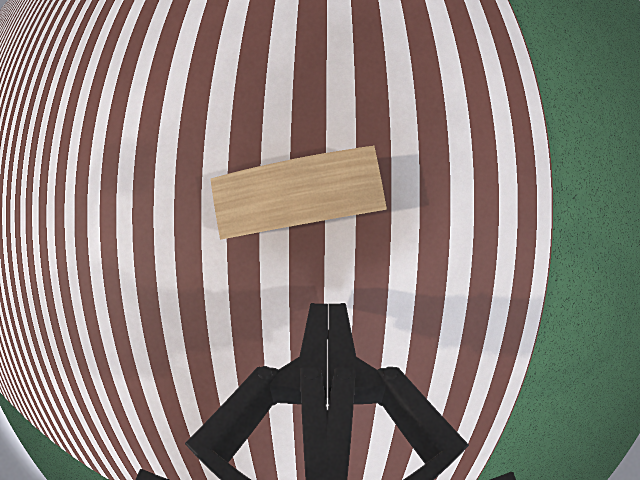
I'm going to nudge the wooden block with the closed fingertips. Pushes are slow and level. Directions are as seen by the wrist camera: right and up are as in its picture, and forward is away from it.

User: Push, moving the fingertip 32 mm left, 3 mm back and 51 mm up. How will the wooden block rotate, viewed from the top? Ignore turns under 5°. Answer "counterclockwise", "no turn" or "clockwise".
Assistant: clockwise

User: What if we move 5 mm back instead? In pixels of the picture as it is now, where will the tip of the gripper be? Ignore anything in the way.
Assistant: [328, 315]

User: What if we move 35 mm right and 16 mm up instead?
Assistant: [403, 278]

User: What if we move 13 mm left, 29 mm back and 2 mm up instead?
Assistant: [292, 329]
